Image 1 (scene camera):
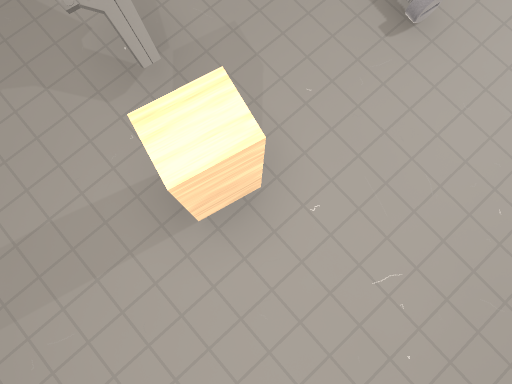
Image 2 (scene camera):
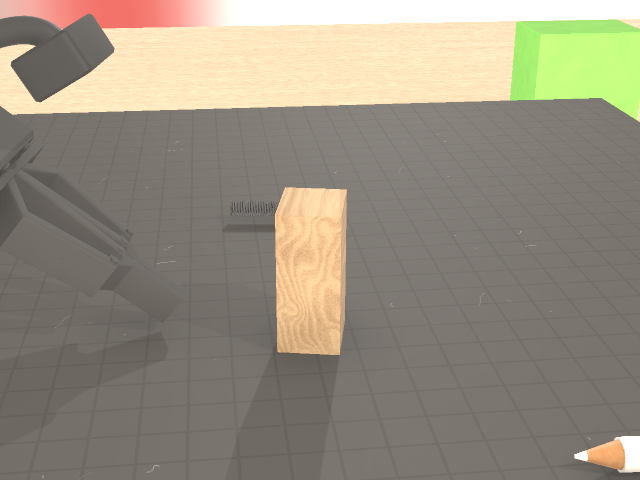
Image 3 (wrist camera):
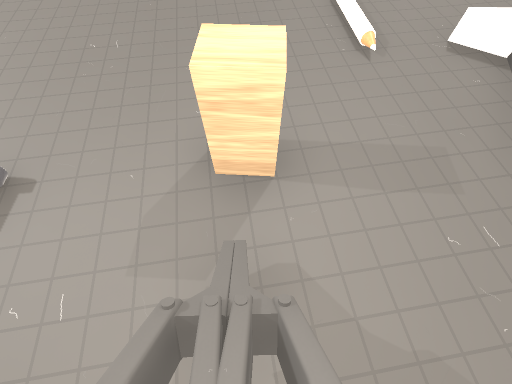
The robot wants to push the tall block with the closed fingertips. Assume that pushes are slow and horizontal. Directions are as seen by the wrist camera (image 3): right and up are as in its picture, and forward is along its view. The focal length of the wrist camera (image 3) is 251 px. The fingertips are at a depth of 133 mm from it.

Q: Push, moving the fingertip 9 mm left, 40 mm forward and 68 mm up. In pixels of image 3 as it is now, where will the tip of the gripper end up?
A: [226, 142]

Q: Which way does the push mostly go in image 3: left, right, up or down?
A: up

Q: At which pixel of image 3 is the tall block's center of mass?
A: [244, 113]

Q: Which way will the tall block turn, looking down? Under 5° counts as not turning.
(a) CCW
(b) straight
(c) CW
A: c
